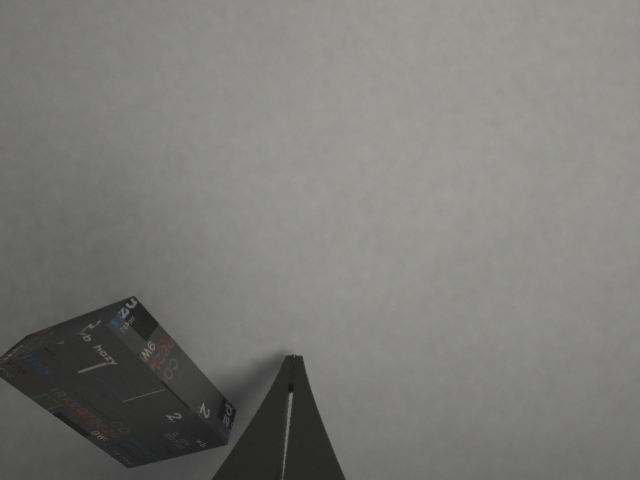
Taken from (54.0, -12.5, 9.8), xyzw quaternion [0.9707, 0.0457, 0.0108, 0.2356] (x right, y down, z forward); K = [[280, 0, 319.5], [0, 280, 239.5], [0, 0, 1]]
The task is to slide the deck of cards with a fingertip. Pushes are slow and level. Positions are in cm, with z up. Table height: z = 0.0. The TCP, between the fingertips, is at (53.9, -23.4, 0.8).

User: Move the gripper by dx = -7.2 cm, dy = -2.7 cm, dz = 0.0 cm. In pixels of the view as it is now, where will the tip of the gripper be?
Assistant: (148, 387)

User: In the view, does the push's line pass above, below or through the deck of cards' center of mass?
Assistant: Through it

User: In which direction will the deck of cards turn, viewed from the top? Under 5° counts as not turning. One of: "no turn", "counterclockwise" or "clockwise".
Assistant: no turn

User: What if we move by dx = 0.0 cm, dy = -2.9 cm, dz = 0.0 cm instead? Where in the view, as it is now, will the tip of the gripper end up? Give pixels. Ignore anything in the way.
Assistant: (291, 398)
